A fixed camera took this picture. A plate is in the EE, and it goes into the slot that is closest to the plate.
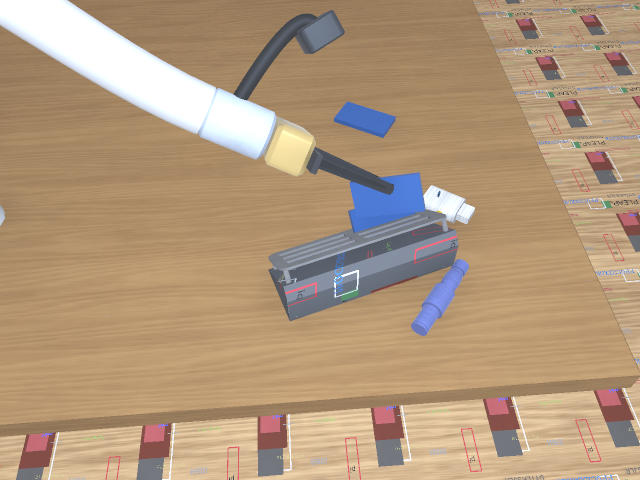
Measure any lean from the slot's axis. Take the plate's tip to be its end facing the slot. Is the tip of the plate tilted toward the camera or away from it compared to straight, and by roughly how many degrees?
Away from the camera, 5°
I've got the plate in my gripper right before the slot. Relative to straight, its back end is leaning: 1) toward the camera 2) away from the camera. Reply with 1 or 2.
1
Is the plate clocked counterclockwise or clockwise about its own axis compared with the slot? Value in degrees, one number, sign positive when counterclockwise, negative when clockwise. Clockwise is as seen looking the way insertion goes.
-35
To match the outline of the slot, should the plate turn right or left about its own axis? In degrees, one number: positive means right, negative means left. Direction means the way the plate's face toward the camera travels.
35
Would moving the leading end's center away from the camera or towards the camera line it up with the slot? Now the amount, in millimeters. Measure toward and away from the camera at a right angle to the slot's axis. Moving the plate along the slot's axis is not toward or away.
Can't tell exactly from this view: probably between 13.0 mm towards and 5.0 mm away. A closer look or another angle would help.
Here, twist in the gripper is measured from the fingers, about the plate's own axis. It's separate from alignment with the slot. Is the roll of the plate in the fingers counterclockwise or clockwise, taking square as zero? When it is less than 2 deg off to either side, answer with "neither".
Clockwise
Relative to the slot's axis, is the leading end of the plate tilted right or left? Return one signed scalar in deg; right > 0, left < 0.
-2
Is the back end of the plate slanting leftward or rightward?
It slants rightward.
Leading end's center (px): [390, 213]
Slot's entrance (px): [397, 227]
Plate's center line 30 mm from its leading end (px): [385, 185]
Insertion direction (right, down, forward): [0.24, 0.94, 0.23]
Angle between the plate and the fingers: 54 deg
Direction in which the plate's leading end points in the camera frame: [0.21, 0.93, 0.32]
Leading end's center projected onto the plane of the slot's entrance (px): [393, 227]
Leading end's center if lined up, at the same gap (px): [394, 213]
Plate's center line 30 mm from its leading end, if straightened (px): [384, 185]
